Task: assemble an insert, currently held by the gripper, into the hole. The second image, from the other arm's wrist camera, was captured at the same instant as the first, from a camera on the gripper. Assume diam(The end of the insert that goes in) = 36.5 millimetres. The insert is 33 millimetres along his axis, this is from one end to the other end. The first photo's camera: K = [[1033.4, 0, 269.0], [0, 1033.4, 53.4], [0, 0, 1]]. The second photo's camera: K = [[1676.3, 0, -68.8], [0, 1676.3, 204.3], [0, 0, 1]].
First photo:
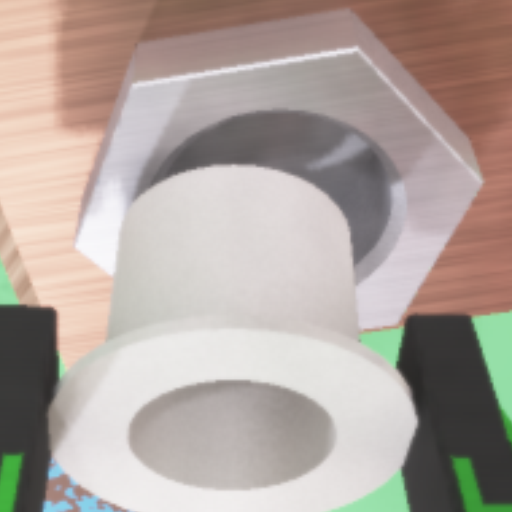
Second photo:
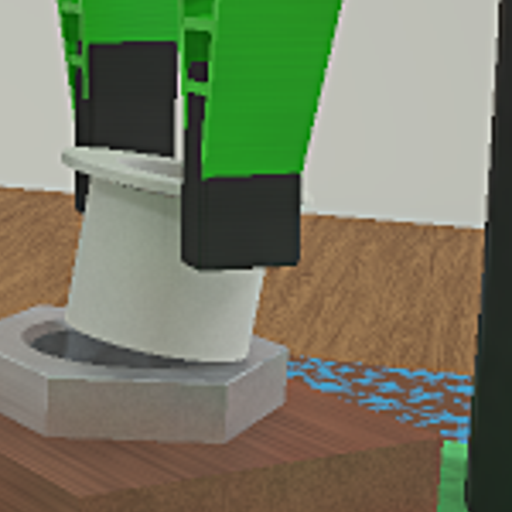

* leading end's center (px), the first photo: (234, 245)
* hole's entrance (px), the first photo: (276, 216)
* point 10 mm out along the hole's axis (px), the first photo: (279, 260)
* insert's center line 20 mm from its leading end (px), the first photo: (233, 355)
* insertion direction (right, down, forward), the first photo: [-0.04, -0.53, 0.85]
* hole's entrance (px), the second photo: (123, 340)
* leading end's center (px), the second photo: (155, 335)
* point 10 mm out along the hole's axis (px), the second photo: (126, 292)
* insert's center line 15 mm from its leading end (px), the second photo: (169, 261)
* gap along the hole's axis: 2.7 mm
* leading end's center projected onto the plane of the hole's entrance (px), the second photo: (154, 348)
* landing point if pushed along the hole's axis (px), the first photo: (234, 234)

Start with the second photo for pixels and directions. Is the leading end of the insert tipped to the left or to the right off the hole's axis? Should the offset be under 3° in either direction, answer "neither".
left

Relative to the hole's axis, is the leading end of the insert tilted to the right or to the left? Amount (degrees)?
8° left

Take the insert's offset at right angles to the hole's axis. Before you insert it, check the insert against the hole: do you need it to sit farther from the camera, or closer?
Farther

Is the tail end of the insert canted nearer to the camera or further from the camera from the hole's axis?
further

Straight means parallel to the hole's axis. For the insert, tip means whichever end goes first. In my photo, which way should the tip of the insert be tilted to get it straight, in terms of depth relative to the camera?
Away from the camera

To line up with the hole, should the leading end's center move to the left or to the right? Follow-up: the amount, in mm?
6.2 mm left

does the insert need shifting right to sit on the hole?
no

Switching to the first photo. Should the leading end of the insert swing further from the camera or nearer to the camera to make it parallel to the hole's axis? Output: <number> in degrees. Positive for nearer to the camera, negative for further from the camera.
-8

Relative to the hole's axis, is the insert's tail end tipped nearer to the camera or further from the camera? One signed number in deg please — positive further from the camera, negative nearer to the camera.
+8
